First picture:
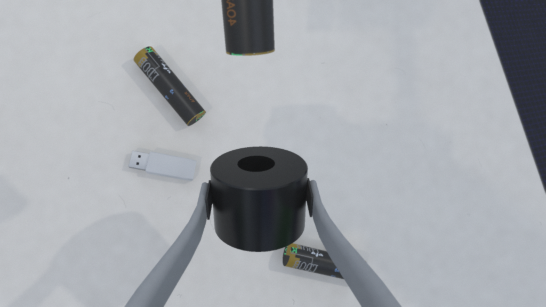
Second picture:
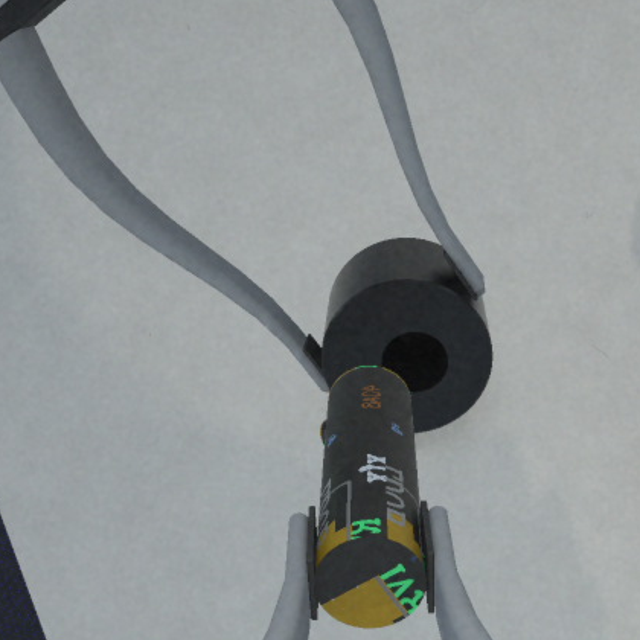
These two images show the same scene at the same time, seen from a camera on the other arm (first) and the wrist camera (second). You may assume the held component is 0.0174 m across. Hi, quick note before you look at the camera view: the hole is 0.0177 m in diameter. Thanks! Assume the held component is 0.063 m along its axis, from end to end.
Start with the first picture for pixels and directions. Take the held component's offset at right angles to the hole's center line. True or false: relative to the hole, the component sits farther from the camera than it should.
False
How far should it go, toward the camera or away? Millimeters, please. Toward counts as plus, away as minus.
-19.7 mm
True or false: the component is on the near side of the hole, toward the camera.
True
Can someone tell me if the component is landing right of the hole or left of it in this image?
It's landing left of it.
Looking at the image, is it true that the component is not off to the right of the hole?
Yes
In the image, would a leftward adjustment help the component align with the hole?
No
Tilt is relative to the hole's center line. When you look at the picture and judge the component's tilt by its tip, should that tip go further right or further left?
The tip should go further left.
